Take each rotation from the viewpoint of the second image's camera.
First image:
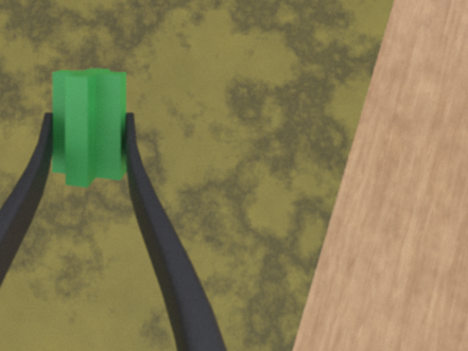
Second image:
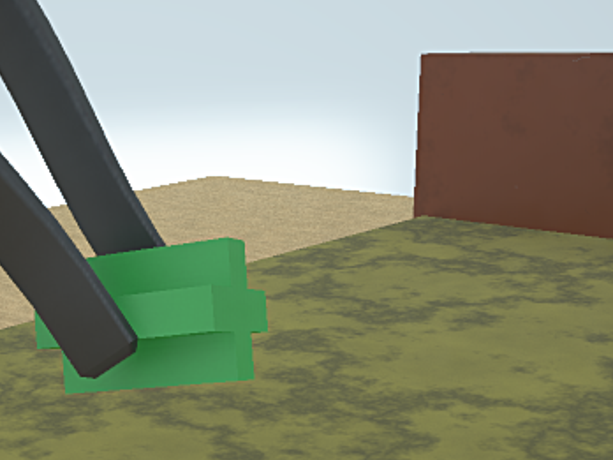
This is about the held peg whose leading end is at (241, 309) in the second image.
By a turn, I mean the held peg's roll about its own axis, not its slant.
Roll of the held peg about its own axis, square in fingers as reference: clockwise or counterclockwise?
Clockwise
